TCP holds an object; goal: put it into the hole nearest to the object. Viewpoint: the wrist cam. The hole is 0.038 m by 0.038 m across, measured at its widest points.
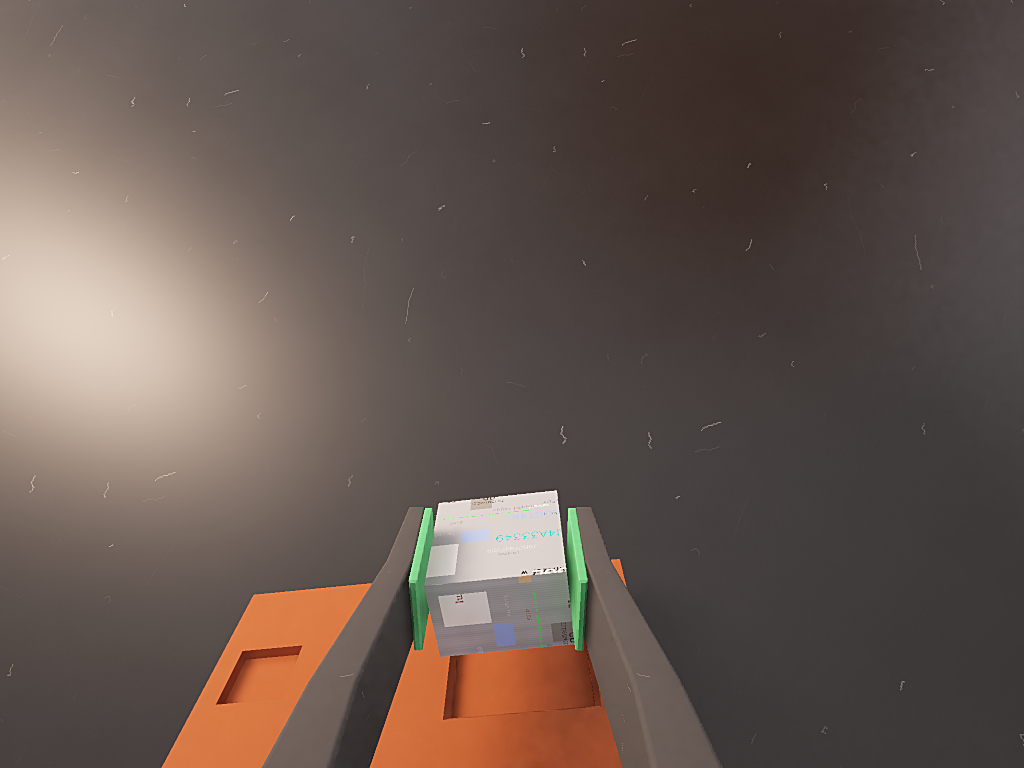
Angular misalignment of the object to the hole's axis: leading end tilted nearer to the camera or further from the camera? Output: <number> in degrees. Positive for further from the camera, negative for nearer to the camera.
0
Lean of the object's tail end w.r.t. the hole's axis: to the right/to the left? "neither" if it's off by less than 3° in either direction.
neither
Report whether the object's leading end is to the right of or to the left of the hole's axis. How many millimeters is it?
left, 1.5 mm
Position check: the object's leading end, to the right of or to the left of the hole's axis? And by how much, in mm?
left, 1.5 mm
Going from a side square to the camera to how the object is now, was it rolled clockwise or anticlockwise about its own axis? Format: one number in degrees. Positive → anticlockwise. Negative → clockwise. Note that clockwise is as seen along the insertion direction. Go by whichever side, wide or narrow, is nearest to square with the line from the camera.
-7
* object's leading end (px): (507, 601)
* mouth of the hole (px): (520, 649)
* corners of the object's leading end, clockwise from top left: (452, 566), (564, 555), (575, 644), (440, 657)
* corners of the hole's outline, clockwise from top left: (460, 607), (579, 596), (594, 701), (449, 714)
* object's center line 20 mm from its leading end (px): (497, 543)
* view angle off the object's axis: 47°
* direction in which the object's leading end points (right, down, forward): [0.13, 0.91, 0.40]
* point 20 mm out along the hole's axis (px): (512, 596)
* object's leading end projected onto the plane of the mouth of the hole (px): (515, 650)
